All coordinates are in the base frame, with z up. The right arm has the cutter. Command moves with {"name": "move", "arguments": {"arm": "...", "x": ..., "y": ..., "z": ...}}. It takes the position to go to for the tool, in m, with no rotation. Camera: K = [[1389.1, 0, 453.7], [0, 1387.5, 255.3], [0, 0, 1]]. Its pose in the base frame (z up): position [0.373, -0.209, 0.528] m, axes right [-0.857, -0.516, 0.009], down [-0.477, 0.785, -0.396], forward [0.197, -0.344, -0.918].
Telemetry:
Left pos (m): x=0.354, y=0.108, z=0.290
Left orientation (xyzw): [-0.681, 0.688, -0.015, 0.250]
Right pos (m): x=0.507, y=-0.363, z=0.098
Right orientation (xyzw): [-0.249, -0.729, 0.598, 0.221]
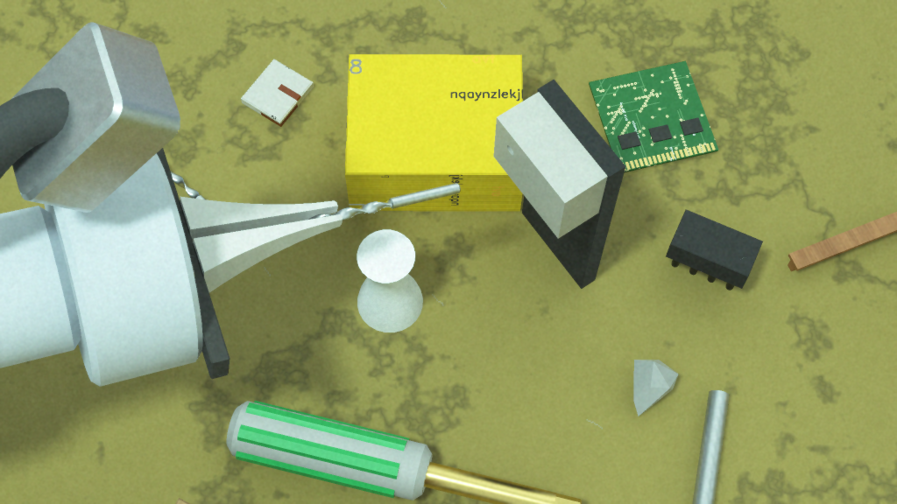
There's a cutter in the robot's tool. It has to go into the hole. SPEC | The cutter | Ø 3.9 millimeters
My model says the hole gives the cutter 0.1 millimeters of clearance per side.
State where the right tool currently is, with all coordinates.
x=0.507, y=-0.363, z=0.098
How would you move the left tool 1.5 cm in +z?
{"name": "move", "arguments": {"arm": "left", "x": 0.354, "y": 0.108, "z": 0.305}}
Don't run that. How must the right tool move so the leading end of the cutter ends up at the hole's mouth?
{"name": "move", "arguments": {"arm": "right", "x": 0.498, "y": -0.383, "z": 0.102}}
